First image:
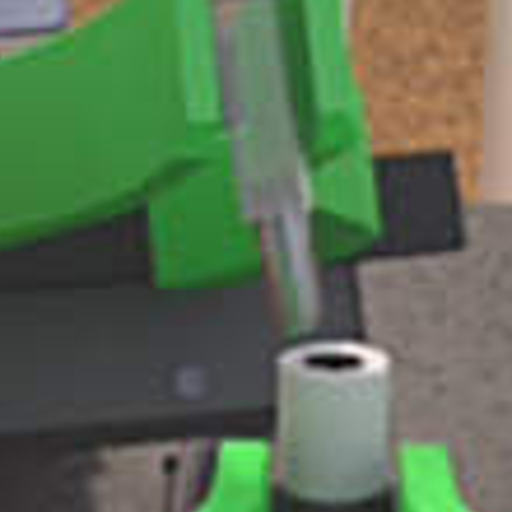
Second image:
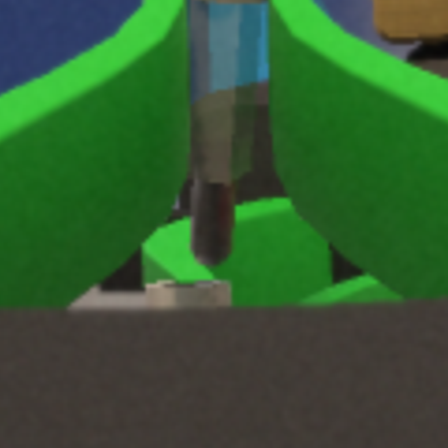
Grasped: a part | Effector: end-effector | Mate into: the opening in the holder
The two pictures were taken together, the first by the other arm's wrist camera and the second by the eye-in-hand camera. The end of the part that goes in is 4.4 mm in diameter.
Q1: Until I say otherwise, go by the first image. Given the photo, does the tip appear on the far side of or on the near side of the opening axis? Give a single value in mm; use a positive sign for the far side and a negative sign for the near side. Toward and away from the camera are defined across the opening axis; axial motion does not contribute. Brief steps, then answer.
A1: The first image: tip at (299, 331), opening at (333, 361)
The second image: tip at (210, 261), opening at (187, 283)
Let g be the gap along the axis, d the offset away from the first image's camera, and s the offset to the right in the first image
s ≈ -2.8 mm
In the first image it looks 2.4 mm out along the axis: 0.95 g + 0.32 d = 2.4
In the second image it looks 2.2 mm out along the axis: 1.0 g - 0.06 d + 0.02 s = 2.2
Solving: g = 2.3 mm, d = 0.7 mm
Answer: 0.7
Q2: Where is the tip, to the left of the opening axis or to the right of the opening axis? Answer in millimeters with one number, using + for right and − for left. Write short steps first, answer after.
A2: Tip at (299, 331), opening at (333, 361)
Gap along the axis ≈ 2.3 mm
Pushed straight in, it lands at (299, 358)
Its miss has a component of 34.1 px left
Scale that way ≈ 12.25 px/mm
Offset = 34.1 / 12.25 = 2.8 mm
Answer: -2.8
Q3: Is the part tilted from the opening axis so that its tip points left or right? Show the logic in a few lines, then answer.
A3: Tip at (299, 331)
20 mm back along its center line: (256, 91)
If it were straight, that would be at (300, 91)
The difference has a component of 44.8 px left
At about 12.39 px/mm, that's 44.8 / 12.39 = 3.6 mm
Its tail end leans asin(3.6 / 20) = 10° that way, so its tip points right
Answer: right
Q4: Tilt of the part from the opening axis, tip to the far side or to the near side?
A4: near side
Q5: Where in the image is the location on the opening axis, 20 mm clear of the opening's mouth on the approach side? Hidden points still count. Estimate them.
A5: (335, 122)
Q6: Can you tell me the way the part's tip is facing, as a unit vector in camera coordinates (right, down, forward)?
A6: [0.18, 0.98, -0.13]
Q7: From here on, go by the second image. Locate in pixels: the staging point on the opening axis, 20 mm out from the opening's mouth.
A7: (180, 94)
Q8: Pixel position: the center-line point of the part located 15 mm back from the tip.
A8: (219, 122)
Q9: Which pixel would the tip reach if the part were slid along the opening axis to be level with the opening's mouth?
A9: (211, 283)
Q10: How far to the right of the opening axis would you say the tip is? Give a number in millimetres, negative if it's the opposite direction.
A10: 2.4
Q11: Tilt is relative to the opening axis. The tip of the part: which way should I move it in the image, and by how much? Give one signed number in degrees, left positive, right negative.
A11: -6°
